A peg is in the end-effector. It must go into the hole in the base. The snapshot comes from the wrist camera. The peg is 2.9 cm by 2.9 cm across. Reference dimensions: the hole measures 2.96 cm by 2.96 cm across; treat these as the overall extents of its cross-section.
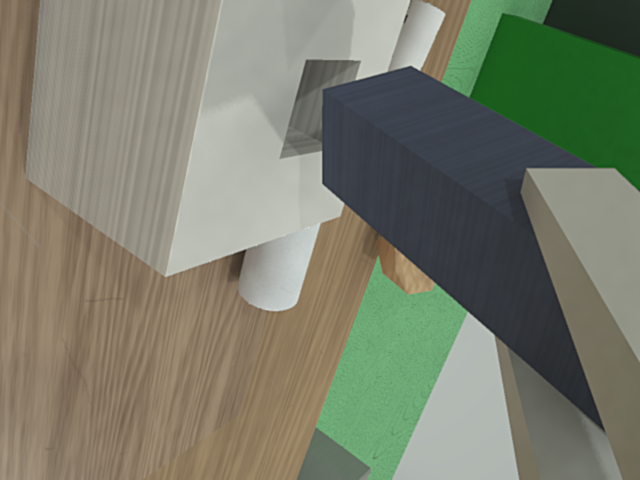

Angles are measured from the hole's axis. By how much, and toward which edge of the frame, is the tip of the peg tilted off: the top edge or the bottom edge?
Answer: 7° toward the top edge

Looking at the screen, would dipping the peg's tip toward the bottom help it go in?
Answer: Yes

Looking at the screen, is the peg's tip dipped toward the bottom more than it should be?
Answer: No

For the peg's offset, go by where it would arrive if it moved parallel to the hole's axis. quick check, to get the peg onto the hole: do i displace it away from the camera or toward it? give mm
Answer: away from the camera, 5.0 mm

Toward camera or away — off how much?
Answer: 5.0 mm toward the camera.

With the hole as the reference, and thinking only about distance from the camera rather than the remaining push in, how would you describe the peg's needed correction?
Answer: Further from the camera

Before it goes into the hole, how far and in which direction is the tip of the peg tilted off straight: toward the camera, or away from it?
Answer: 19° away from the camera

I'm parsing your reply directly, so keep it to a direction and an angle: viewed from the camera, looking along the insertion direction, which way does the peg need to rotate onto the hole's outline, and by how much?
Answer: clockwise 20°

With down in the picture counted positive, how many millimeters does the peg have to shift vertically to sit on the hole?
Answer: 0.9 mm
